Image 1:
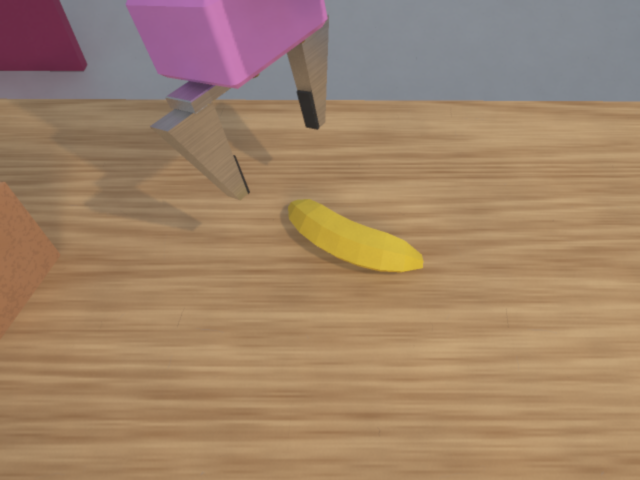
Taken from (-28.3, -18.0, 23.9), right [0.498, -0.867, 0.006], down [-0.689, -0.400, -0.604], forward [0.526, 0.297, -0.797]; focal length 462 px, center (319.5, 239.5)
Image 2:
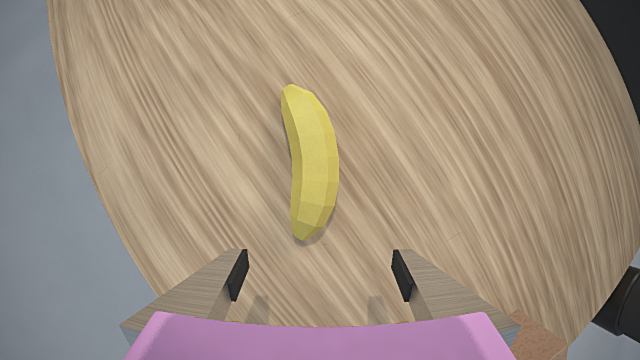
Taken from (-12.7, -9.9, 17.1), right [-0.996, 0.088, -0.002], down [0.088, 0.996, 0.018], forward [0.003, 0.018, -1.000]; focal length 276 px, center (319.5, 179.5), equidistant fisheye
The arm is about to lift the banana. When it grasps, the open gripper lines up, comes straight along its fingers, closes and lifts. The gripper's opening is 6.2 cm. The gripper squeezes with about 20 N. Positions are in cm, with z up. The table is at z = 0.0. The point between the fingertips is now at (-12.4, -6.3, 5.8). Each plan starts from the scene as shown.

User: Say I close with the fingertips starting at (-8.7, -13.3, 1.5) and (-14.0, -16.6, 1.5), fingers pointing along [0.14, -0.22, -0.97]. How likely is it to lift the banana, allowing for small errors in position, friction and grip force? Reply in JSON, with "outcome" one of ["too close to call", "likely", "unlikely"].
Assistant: {"outcome": "unlikely"}

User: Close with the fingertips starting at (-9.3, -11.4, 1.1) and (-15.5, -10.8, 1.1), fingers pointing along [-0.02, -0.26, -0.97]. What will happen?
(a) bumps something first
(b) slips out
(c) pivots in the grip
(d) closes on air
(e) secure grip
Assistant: e

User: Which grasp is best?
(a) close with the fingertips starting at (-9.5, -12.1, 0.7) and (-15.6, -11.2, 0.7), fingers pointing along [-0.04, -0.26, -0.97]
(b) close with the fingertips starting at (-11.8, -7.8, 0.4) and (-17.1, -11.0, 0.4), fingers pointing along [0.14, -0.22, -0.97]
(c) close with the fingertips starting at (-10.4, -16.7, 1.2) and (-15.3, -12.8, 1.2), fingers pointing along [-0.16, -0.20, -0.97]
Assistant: (a)
